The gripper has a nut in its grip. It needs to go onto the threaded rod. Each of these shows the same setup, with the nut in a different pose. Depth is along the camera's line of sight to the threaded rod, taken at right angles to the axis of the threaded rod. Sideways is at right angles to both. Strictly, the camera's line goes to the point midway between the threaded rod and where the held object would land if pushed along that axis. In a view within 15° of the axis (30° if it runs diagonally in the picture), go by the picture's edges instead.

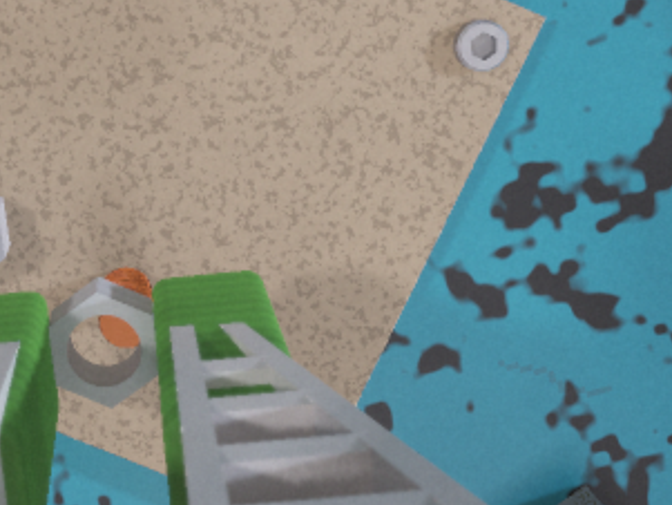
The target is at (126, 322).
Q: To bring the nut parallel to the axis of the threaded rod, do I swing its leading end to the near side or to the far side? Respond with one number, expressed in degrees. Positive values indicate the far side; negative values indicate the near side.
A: -2

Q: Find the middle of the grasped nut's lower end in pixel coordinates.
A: (105, 331)

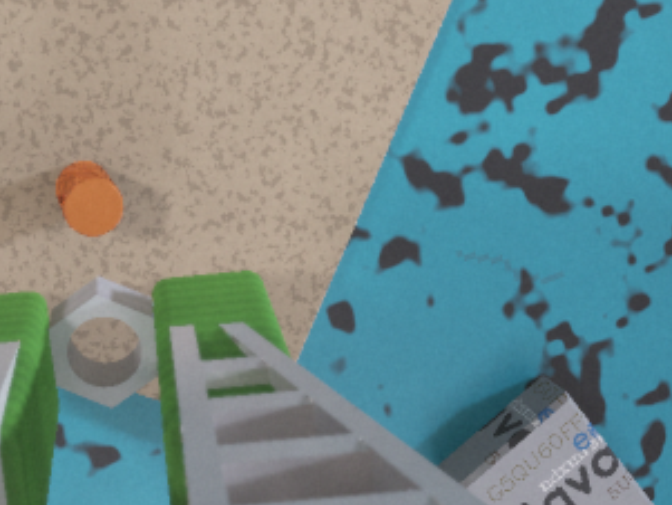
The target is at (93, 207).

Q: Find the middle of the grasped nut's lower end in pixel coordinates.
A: (105, 329)

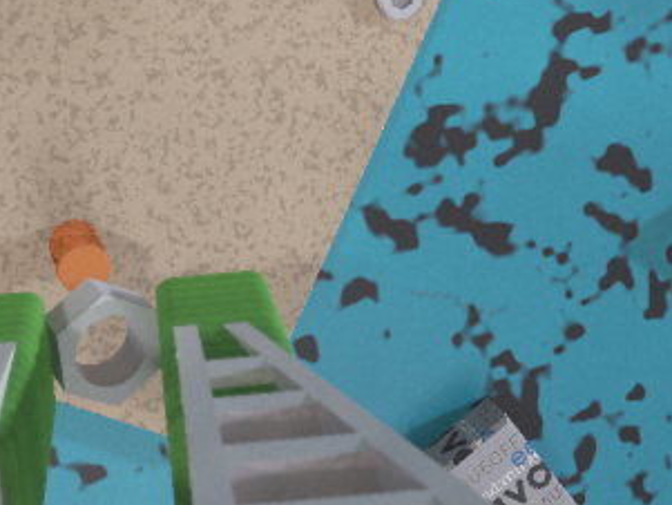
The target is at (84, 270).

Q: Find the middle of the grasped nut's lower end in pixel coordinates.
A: (93, 330)

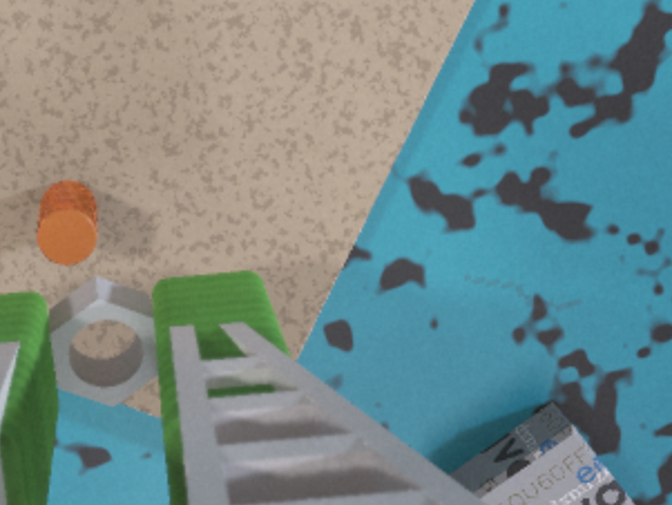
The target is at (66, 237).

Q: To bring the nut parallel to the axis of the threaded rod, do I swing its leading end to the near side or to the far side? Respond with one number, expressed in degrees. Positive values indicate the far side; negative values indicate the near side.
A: 3

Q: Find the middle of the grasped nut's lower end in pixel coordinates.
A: (102, 327)

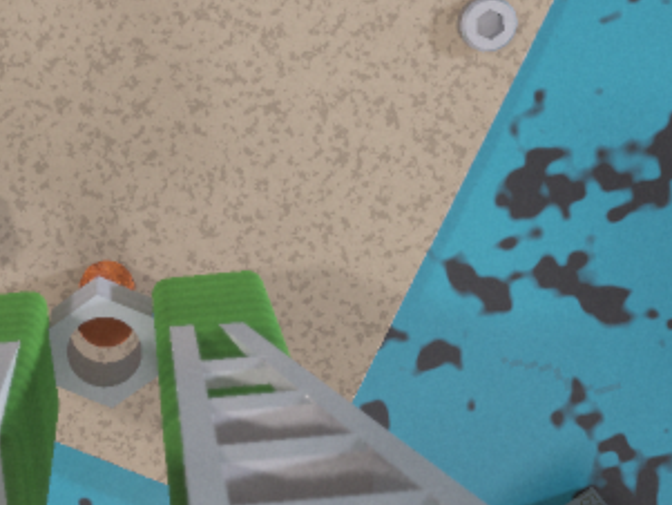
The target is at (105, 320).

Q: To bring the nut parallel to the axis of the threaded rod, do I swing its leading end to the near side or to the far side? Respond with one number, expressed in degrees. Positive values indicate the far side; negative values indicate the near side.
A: 0

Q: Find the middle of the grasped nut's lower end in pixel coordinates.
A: (105, 329)

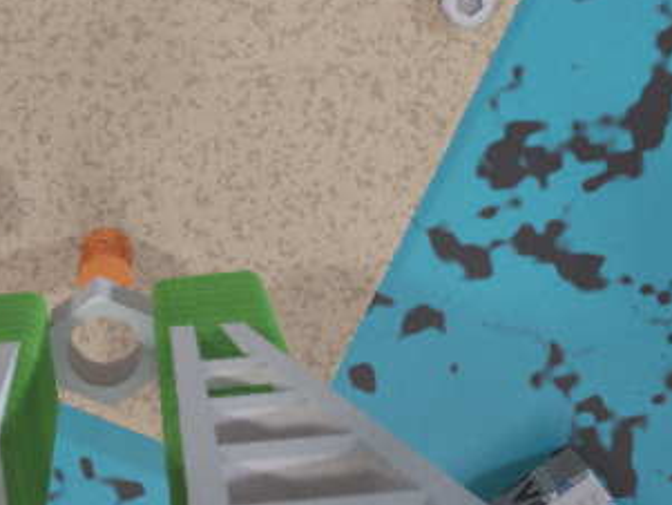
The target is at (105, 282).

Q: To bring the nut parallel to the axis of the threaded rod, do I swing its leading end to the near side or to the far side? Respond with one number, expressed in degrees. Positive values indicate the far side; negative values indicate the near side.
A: 0

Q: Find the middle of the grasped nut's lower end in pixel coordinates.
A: (105, 329)

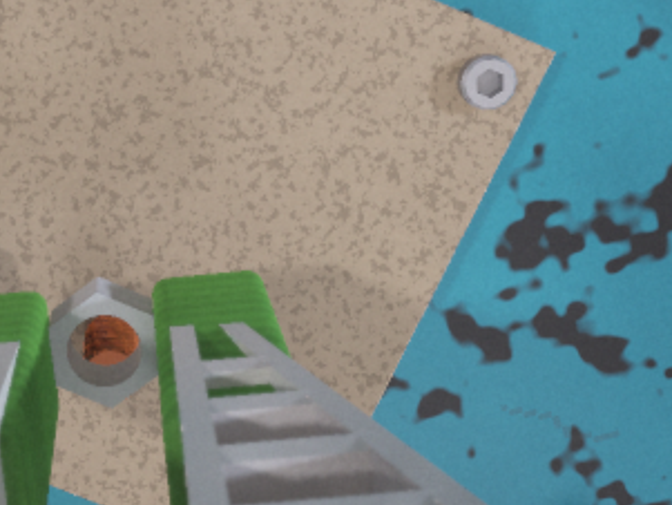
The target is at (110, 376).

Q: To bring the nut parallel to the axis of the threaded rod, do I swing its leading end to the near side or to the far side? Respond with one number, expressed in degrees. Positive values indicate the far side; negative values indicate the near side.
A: -3

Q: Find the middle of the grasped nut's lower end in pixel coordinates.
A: (105, 330)

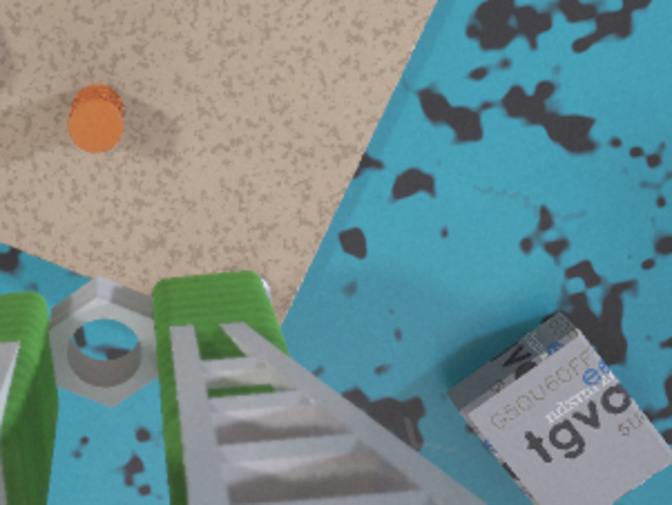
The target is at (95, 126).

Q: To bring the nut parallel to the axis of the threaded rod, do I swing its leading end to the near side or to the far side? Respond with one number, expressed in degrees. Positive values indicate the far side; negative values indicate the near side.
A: 3

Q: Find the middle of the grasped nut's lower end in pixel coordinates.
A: (105, 327)
